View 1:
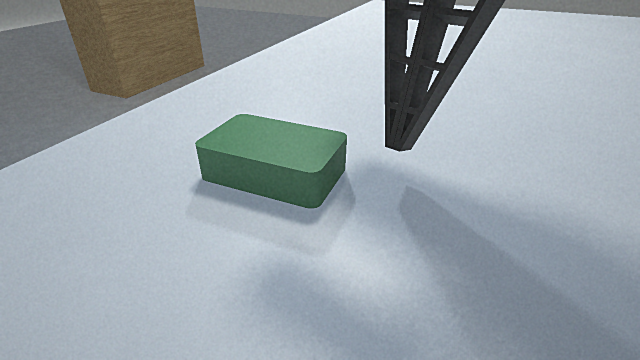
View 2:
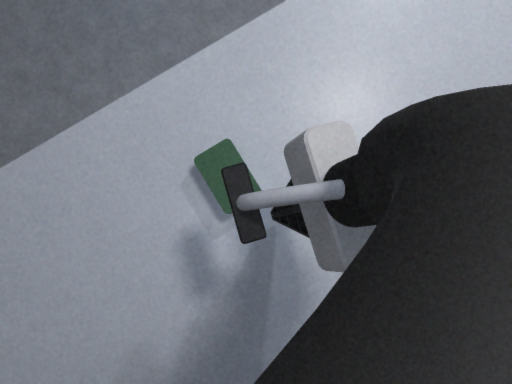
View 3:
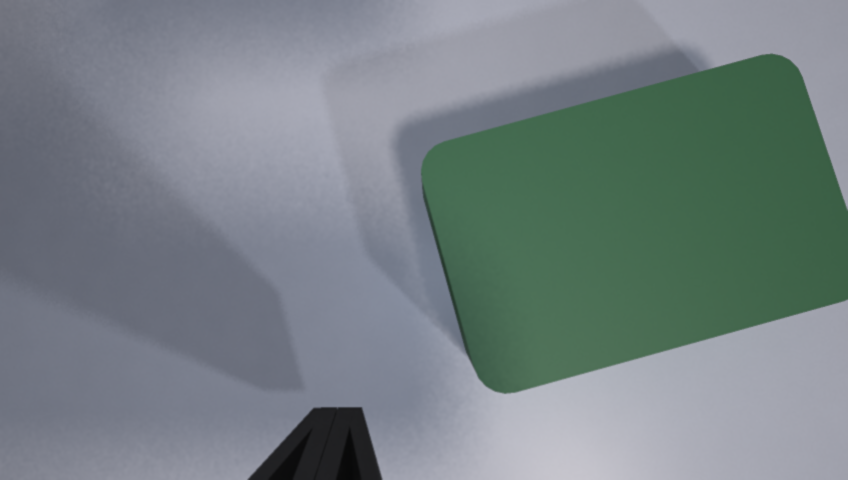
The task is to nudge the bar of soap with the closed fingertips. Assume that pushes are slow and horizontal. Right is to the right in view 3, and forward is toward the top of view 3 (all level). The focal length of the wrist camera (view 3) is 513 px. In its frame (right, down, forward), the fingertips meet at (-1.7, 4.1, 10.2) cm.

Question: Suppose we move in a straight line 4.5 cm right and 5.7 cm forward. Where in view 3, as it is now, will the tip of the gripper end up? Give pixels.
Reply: (560, 166)

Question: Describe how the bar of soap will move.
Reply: It slides, and turns clockwise by about 20° (seen from above).

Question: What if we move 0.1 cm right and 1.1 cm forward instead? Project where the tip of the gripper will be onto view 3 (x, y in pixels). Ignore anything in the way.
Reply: (344, 390)
